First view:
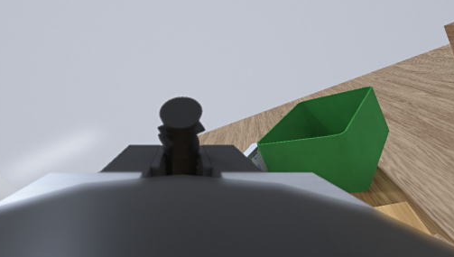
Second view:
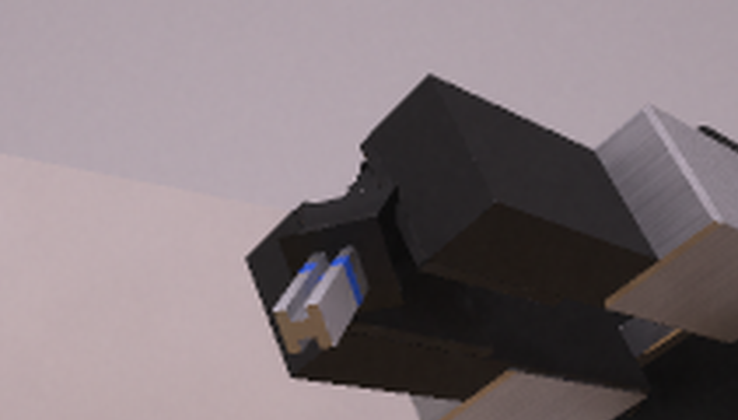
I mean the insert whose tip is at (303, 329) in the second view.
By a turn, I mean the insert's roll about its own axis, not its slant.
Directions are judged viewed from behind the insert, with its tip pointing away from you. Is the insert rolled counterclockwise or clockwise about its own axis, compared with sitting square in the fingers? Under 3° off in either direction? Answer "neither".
Counterclockwise
